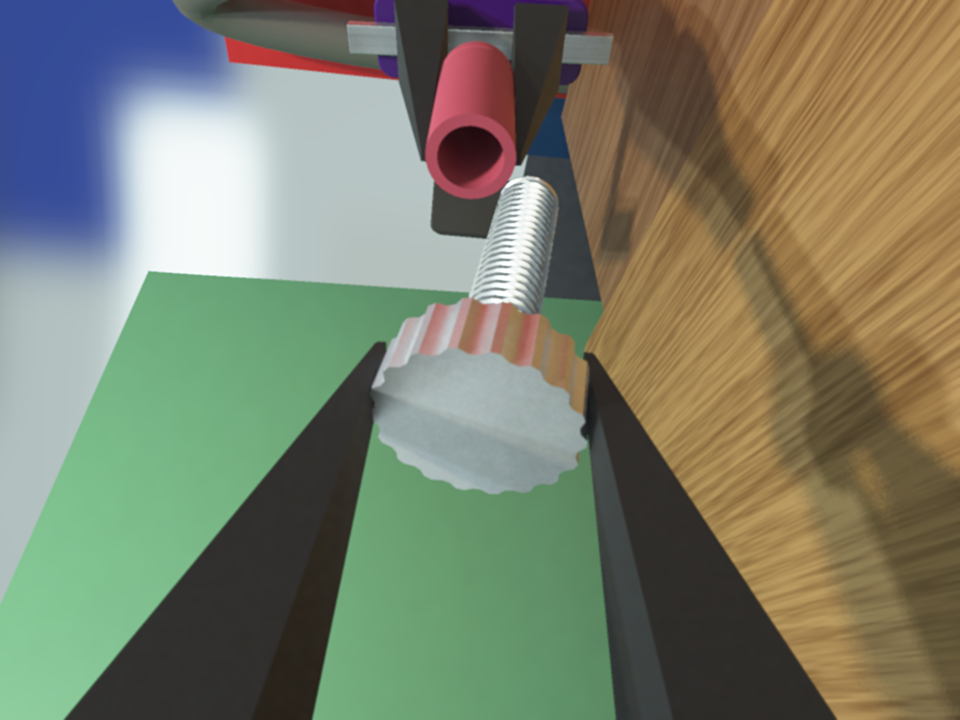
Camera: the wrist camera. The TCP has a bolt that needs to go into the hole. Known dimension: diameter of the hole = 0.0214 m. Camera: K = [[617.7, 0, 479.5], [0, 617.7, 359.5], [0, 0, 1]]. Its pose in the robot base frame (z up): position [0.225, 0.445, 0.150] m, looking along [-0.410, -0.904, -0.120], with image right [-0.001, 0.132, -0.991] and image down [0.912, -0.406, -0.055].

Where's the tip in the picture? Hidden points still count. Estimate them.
(529, 202)
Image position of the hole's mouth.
(470, 158)
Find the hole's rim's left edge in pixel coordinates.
(437, 158)
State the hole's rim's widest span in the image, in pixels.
67 px
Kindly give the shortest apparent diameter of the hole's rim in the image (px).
63 px
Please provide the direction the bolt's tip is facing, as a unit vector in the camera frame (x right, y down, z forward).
[0.18, -0.69, 0.70]
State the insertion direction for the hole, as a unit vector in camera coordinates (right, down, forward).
[0.03, -0.71, 0.71]
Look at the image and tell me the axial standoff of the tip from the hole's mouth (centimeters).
0.42 cm
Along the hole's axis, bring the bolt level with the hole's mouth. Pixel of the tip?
(528, 196)
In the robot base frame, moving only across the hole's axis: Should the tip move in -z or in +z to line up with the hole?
+z
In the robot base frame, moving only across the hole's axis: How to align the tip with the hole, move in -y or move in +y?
+y
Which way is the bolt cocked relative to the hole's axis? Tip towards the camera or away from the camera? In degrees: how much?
away, 1 degree
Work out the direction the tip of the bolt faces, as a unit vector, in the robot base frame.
[-0.92, -0.33, -0.22]
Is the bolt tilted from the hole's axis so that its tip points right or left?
right
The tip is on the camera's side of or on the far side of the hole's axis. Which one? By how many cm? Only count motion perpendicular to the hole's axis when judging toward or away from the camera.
far side, 1.34 cm
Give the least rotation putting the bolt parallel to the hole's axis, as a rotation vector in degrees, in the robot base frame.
[-3, 8, 0]
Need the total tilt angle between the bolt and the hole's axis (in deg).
9 degrees
